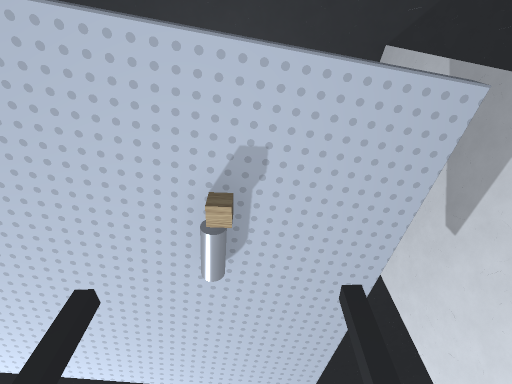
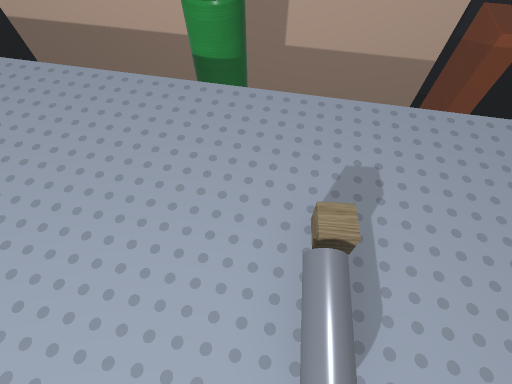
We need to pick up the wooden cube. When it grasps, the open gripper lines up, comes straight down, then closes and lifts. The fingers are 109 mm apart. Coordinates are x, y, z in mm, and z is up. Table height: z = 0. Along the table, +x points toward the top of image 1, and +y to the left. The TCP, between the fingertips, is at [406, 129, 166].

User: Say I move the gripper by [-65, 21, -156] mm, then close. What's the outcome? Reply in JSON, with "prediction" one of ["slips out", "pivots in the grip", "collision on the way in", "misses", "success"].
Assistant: {"prediction": "success"}
